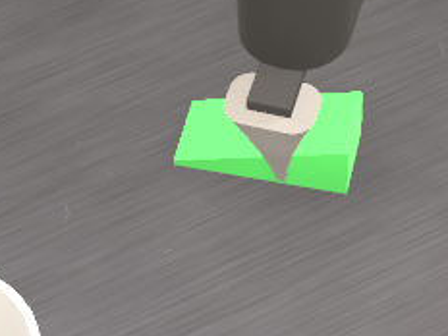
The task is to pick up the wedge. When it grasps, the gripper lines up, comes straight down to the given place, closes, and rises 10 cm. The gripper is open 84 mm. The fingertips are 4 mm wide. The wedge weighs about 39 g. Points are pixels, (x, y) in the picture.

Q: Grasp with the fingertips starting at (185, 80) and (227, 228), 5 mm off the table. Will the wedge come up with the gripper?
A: No
